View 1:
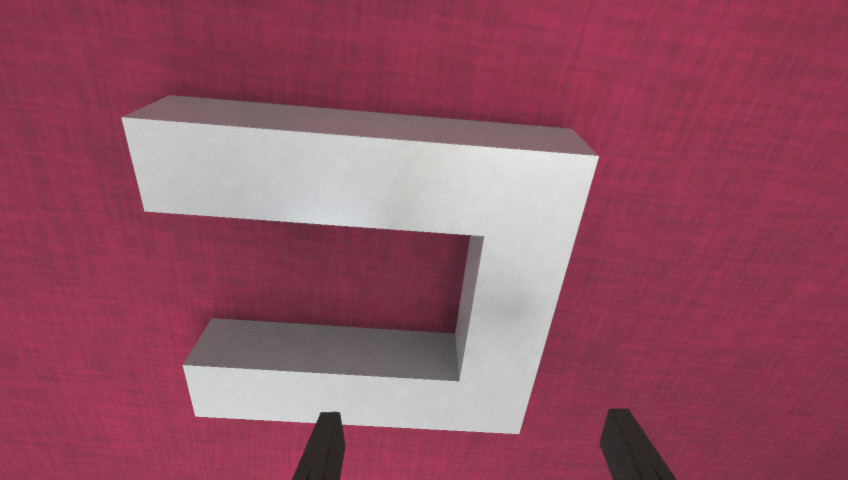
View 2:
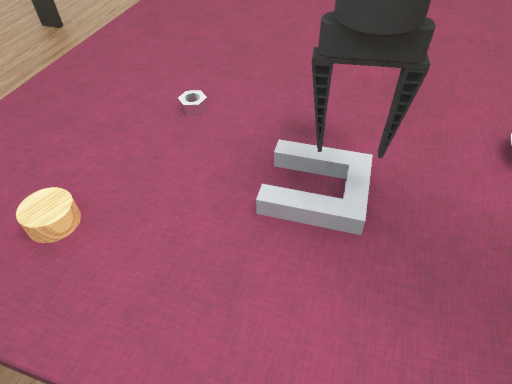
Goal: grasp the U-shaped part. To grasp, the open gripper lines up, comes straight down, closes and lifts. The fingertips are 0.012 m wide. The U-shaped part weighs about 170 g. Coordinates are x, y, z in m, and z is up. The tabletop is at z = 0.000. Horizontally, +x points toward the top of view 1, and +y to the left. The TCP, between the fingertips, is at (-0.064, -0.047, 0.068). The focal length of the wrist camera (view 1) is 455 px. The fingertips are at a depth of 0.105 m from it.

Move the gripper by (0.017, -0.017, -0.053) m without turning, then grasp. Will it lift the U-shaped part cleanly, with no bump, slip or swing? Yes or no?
Yes
